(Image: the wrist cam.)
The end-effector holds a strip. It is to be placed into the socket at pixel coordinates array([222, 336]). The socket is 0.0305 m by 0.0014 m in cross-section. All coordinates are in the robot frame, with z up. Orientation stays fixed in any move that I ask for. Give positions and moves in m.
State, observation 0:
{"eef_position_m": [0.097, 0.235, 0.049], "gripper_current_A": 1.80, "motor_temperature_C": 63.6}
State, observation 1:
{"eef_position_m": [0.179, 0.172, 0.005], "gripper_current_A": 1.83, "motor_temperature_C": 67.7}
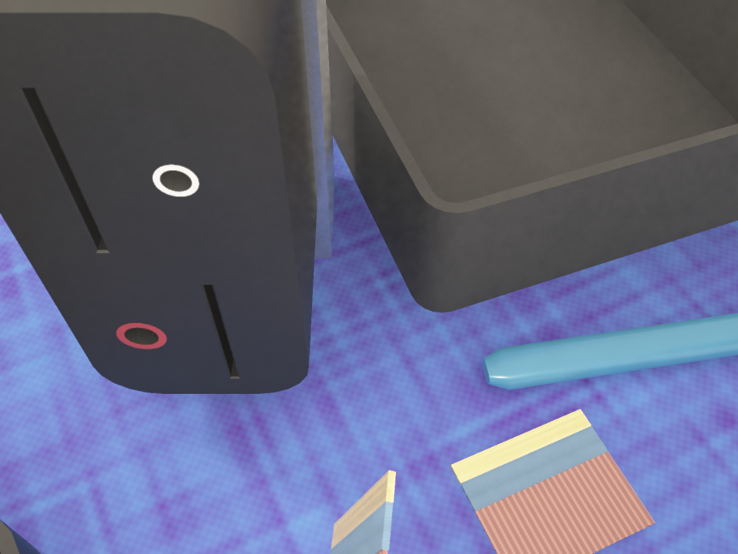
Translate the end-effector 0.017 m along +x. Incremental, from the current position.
[0.017, 0.000, 0.000]
